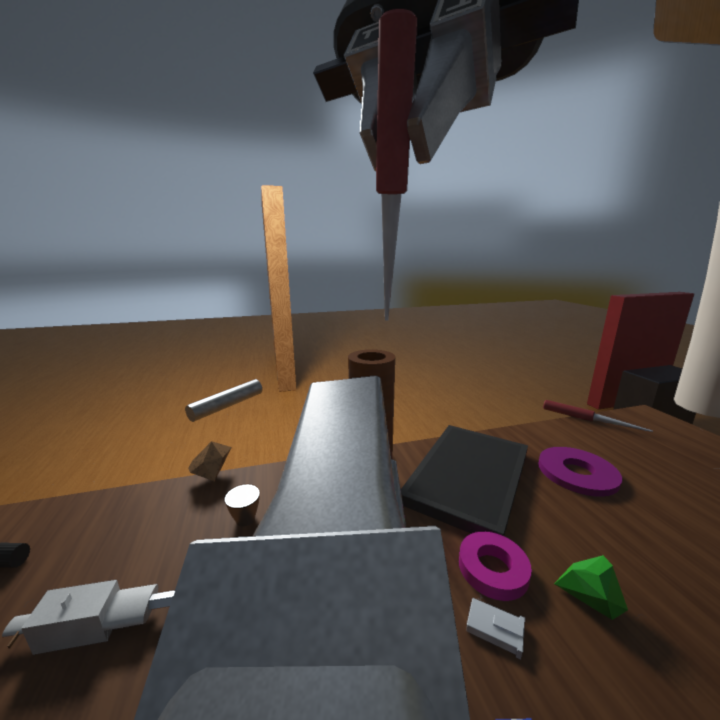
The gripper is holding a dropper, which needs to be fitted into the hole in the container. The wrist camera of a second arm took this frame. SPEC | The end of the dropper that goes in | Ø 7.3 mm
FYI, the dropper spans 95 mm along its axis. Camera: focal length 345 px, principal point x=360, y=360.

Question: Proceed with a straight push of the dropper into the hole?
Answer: Not yet. Tilt the dropper's top 9° away from the camera, pivoting on its tip. Shift the dropper 0.54 cm left and 3.22 cm toward the camera. Then push it straight in.
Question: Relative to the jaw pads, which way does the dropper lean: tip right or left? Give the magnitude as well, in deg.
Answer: left, 7°
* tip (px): x=386, y=320
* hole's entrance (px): x=371, y=356
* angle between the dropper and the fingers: 50°
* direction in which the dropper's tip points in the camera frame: [0.00, 0.89, 0.46]
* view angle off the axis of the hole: 72°
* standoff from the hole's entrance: 0.57 cm
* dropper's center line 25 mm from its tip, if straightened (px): x=387, y=257
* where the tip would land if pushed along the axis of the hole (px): x=386, y=333
